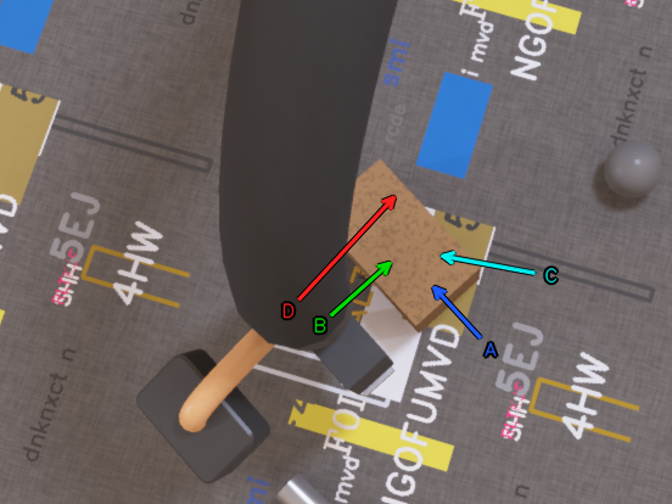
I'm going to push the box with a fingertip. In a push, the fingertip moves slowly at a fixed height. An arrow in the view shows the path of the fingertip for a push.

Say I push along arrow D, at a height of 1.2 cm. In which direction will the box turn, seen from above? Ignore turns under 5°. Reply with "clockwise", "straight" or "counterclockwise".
clockwise
